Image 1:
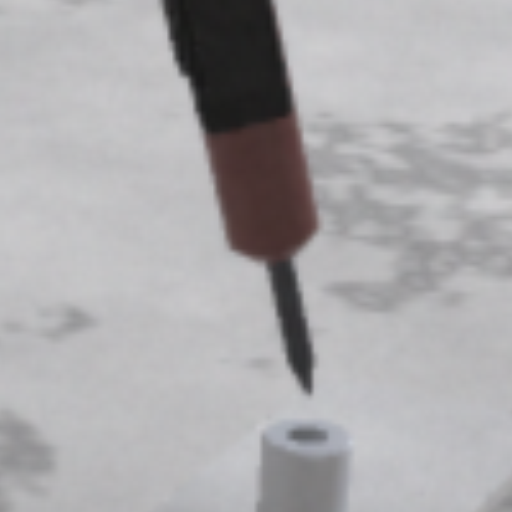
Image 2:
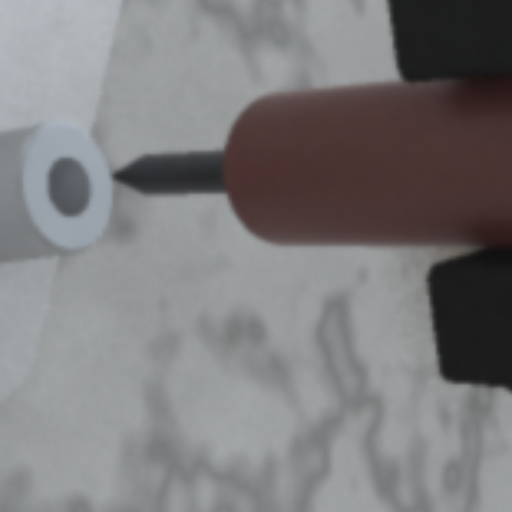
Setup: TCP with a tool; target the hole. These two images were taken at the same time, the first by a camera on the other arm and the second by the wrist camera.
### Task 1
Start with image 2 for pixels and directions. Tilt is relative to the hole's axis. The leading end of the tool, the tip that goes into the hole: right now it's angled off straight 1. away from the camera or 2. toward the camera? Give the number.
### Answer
1

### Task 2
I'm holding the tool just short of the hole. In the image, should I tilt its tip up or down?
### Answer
Down
